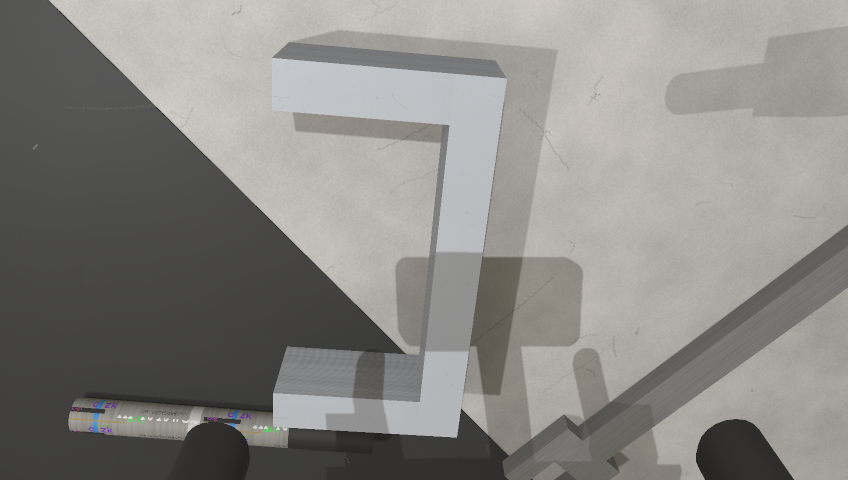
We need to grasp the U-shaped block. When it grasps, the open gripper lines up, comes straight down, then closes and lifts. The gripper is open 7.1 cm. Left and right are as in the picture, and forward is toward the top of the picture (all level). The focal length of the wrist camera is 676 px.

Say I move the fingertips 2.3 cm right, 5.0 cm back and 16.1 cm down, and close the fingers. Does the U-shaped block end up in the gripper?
Yes.

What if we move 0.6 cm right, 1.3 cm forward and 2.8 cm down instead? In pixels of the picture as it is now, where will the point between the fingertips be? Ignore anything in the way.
(497, 287)
